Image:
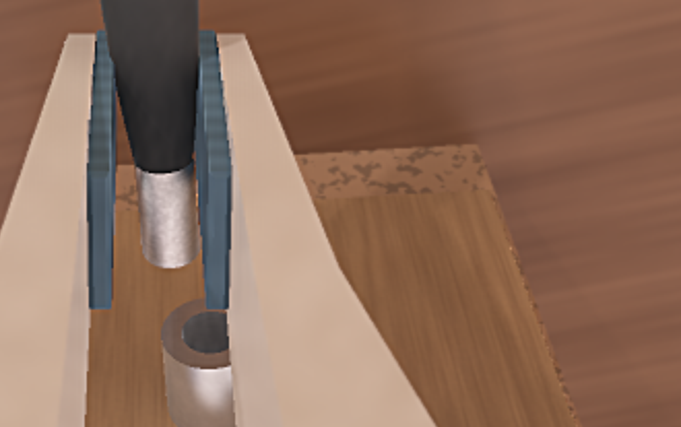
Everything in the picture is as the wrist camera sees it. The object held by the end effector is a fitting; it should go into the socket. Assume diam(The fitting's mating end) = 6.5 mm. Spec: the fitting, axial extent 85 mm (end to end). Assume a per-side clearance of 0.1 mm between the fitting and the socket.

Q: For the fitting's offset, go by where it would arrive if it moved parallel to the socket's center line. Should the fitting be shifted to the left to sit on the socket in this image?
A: No
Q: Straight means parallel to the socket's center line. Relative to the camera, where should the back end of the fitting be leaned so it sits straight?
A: Toward the camera
